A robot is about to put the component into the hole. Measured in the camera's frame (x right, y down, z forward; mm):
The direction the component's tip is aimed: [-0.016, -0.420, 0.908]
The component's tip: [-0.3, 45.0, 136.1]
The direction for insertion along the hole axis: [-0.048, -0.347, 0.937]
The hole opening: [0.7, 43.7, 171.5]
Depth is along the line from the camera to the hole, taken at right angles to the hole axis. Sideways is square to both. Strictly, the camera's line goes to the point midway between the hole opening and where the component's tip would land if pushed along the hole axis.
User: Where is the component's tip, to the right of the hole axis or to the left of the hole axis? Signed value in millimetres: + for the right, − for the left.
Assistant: -2

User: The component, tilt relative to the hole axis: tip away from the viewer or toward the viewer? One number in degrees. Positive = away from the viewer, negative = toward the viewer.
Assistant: -4

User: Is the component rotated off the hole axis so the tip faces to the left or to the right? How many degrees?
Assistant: right, 2 deg

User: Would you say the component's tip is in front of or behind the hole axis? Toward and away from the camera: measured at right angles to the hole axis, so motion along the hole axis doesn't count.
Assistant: in front
